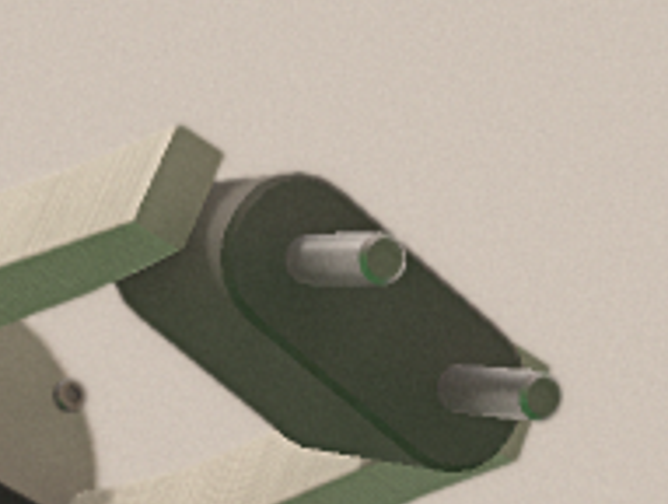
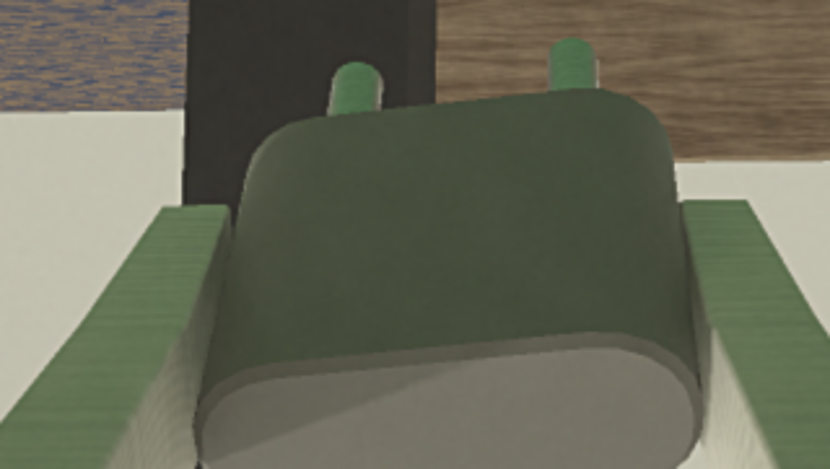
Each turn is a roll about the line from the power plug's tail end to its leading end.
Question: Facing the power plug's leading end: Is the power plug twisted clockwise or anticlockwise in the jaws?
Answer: clockwise

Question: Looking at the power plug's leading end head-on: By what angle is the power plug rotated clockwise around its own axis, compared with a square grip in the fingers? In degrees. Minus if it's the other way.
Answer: +7
